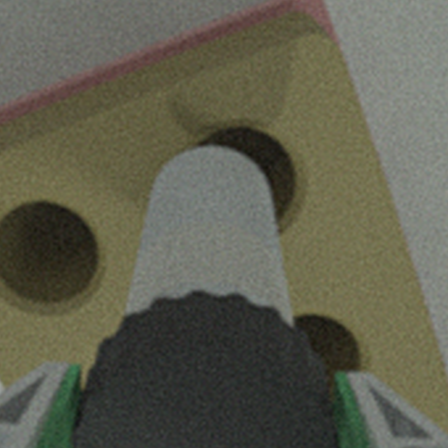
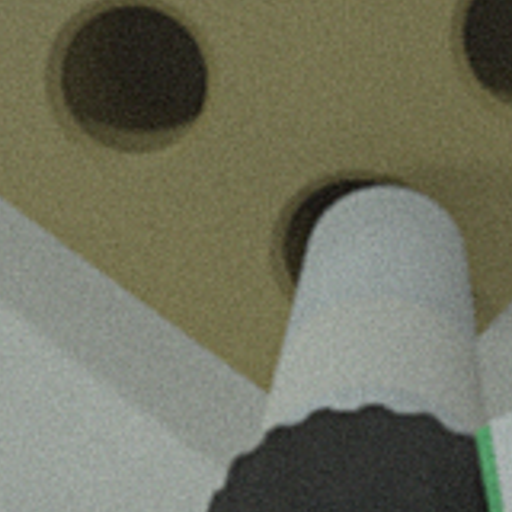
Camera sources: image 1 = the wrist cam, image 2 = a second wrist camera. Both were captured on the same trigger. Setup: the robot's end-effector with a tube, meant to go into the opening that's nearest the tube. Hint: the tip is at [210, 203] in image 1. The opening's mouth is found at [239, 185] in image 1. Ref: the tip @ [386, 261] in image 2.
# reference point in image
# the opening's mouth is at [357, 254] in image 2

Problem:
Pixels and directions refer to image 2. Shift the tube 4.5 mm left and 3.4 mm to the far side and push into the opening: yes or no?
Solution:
Yes. It's already straight, so go ahead.
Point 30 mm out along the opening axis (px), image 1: [242, 235]
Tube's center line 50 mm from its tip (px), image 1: [208, 314]
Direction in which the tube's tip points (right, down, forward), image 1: [0.05, -0.34, 0.94]
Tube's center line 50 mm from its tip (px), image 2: [376, 420]
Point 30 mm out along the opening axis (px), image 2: [348, 329]
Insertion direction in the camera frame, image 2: [0.06, -0.38, 0.92]
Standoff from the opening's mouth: 11.5 mm
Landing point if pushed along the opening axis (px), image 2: [387, 236]
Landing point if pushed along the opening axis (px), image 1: [211, 186]

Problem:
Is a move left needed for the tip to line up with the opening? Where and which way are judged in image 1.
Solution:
No

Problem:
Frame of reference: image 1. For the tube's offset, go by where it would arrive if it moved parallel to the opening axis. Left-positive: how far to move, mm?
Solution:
-5.6 mm
